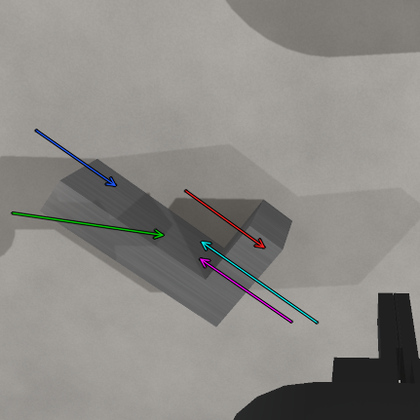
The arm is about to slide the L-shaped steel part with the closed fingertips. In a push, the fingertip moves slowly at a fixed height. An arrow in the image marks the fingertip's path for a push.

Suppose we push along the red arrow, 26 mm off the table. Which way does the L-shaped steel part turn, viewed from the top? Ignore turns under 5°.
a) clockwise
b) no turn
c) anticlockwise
a
